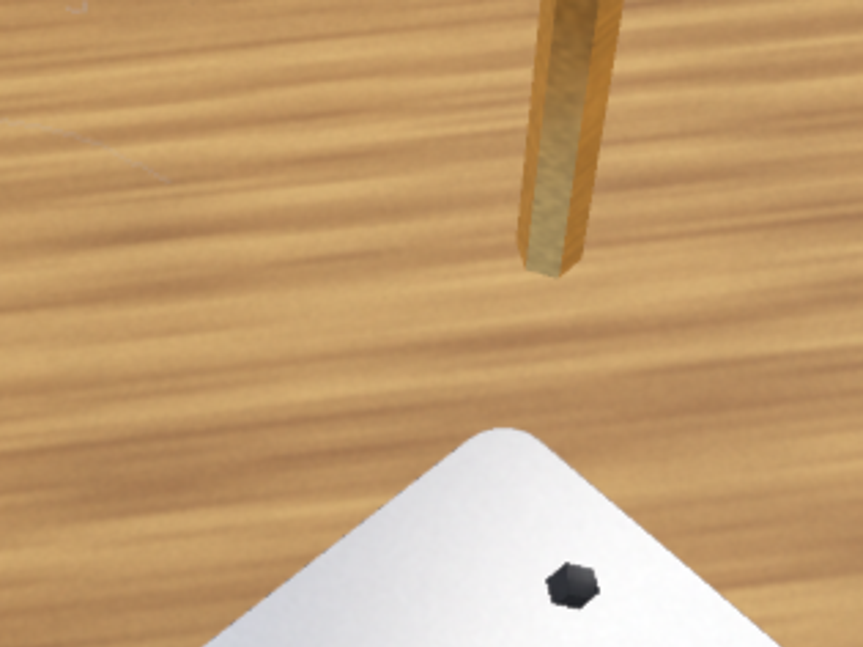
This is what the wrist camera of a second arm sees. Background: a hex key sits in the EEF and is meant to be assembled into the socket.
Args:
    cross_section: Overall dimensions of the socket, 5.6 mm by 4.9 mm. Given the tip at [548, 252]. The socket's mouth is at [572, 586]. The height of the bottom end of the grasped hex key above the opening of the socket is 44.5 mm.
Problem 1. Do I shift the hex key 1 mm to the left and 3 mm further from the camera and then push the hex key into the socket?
No. That move goes the wrong way. Swing the hex key's top 6.9° to the left and 9.1° further from the camera, pivoting on its tip. Turn it 3.8° clockwise, as seen from its top. Move the hex key 1 mm to the left and 3 mm nearer to the camera. Then push it straight in.
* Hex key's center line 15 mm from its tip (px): [564, 131]
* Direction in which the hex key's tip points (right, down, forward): [-0.13, 0.34, 0.93]
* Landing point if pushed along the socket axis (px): [576, 562]
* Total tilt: 11.4°
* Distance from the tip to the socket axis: 3 mm
